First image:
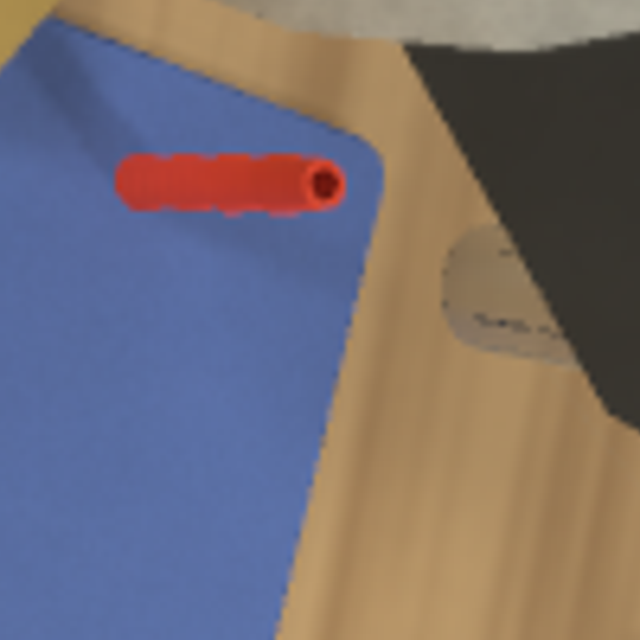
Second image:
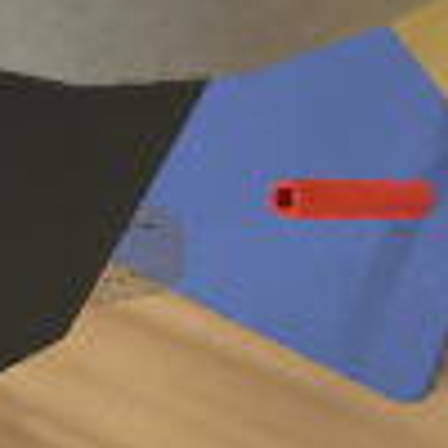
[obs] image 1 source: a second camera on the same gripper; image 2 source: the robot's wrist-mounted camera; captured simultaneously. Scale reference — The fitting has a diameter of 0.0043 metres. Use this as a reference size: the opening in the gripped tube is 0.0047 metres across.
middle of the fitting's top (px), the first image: (324, 184)
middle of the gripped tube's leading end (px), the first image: (488, 286)
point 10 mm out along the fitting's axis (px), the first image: (403, 184)
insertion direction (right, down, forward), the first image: [-0.63, -0.19, 0.75]
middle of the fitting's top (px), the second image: (284, 198)
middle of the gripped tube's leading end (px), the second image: (153, 249)
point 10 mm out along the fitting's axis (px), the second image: (228, 198)
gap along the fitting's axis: 0.0122 m
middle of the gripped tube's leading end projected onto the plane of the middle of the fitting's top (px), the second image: (223, 247)
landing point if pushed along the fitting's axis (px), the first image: (390, 281)

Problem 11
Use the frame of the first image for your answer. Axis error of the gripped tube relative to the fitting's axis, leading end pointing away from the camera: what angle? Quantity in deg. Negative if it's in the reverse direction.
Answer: -5

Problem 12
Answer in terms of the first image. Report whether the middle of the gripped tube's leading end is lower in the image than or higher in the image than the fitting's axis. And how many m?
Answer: 0.0064 m lower

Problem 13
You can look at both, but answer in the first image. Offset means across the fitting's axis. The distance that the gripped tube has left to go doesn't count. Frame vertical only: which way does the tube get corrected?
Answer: Toward the top

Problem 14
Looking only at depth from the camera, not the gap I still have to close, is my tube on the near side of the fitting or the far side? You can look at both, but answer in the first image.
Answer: It's on the far side.

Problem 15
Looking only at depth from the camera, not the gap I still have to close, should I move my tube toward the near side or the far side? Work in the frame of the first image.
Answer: Toward the near side.
